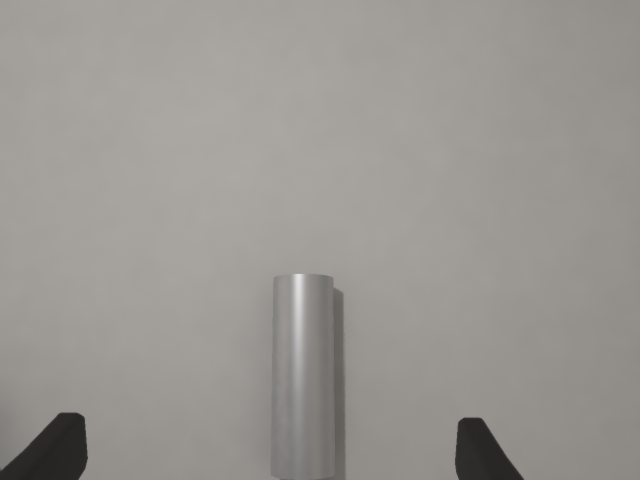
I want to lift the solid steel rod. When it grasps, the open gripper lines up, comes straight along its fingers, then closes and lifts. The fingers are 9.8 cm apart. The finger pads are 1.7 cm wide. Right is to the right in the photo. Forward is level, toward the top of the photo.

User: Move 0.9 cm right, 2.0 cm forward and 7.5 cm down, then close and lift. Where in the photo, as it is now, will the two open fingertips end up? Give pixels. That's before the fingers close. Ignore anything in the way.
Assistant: (184, 363) and (429, 367)

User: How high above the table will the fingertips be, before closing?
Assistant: 2.6 cm

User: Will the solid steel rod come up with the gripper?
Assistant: No
